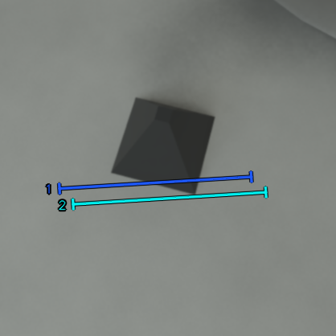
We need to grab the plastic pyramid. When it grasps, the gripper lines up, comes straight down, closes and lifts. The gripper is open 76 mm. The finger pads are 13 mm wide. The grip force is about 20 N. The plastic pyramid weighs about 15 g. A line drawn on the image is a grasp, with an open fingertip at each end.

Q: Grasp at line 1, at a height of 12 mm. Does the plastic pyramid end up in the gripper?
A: No
